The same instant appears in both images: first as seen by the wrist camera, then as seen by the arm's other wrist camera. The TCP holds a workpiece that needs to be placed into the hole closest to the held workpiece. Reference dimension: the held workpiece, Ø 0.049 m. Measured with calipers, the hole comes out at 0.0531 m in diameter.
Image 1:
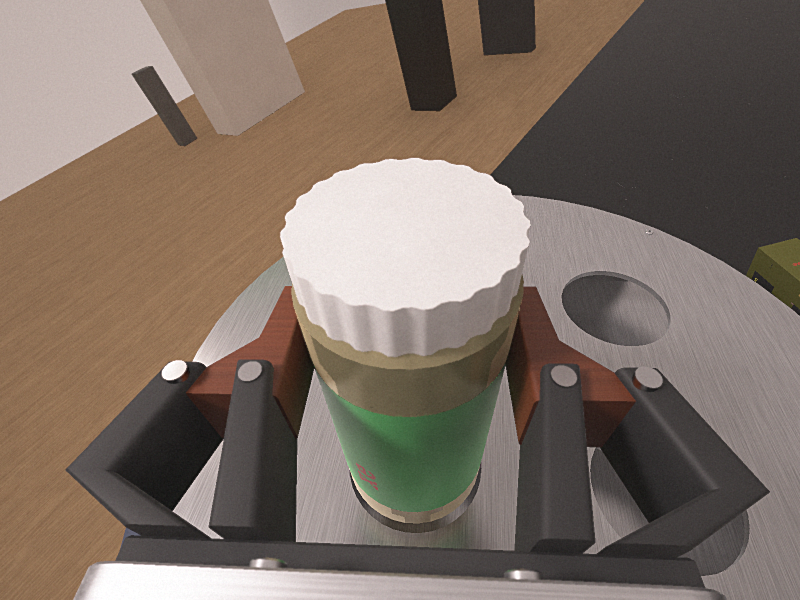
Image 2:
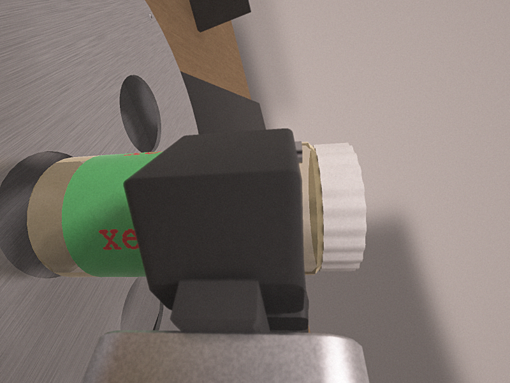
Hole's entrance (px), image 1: (414, 459)
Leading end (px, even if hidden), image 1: (414, 454)
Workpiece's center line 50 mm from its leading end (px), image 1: (411, 385)
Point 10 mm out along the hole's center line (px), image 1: (414, 449)
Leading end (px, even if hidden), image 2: (79, 216)
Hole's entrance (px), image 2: (61, 213)
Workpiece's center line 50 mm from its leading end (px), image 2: (194, 211)
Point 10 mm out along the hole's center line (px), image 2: (82, 212)
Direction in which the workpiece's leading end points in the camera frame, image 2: [-0.99, 0.05, 0.11]
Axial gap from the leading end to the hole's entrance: 9.5 mm
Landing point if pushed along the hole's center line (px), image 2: (58, 216)
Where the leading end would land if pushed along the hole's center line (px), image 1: (414, 464)

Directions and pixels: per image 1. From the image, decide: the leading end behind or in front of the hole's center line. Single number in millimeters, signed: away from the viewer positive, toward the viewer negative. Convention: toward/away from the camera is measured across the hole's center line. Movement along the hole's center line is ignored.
-1.9

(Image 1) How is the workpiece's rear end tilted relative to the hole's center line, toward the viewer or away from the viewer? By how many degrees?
0°

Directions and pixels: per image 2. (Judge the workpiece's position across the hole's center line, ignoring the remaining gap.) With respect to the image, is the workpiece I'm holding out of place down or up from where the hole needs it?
down

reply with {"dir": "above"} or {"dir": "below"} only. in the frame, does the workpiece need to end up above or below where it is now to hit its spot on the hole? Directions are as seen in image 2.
{"dir": "above"}
